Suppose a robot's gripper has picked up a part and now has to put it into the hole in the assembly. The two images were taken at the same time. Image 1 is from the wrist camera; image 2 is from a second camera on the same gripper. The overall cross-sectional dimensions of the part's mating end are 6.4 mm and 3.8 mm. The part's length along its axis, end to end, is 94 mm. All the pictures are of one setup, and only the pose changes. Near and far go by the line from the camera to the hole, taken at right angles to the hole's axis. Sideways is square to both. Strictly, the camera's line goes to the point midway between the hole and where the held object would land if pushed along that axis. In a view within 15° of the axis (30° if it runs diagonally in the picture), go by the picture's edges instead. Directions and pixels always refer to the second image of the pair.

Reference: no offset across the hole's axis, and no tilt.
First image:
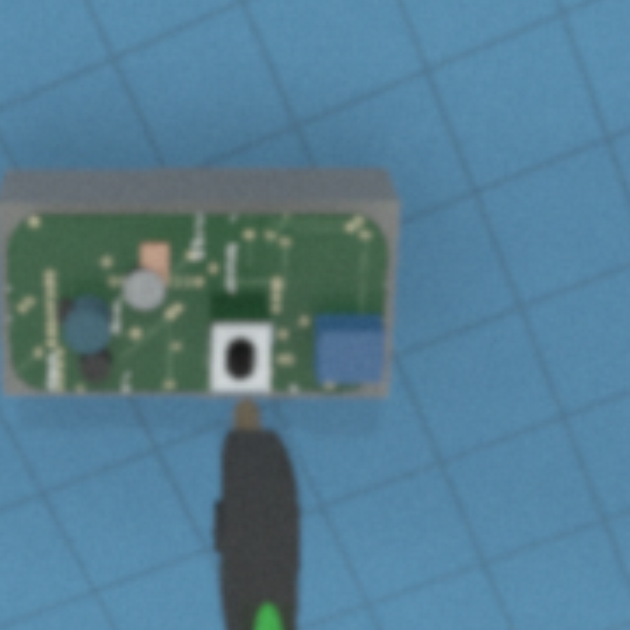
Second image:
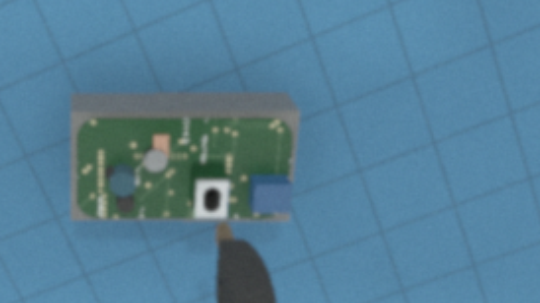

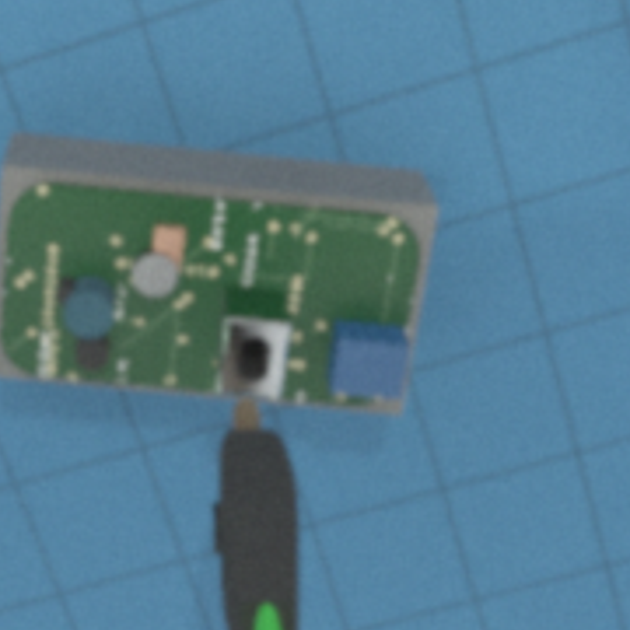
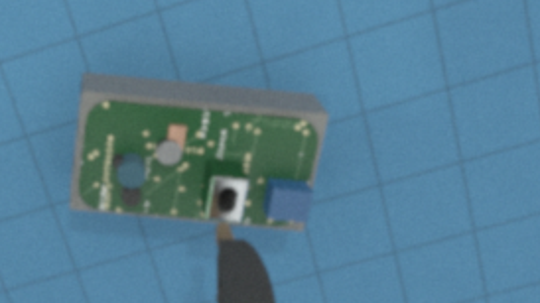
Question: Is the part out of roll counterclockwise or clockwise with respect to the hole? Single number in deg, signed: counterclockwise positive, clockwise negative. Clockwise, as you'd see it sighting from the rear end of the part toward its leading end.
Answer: 8
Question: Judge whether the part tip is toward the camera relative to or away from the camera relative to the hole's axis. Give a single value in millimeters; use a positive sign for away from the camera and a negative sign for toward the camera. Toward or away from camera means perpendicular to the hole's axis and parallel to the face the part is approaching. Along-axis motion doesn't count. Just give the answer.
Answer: 7.2
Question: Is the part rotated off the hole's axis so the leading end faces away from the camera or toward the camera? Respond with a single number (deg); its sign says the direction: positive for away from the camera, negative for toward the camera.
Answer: 0

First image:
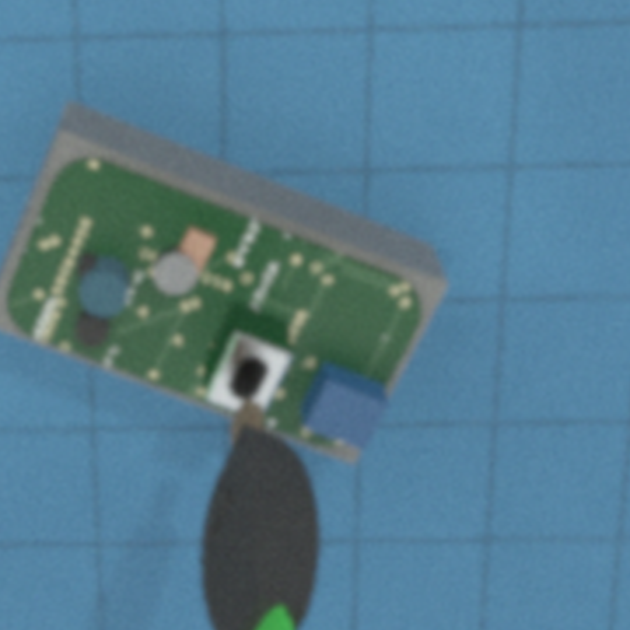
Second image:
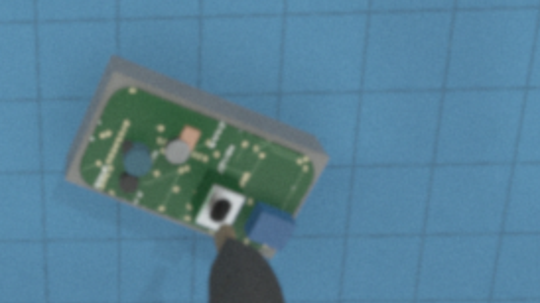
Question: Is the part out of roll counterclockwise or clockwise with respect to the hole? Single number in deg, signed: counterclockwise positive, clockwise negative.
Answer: 0
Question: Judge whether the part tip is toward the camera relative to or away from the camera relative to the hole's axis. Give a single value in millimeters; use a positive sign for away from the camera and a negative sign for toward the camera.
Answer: 1.3
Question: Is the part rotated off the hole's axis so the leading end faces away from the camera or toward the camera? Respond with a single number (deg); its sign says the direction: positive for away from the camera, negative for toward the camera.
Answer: 0
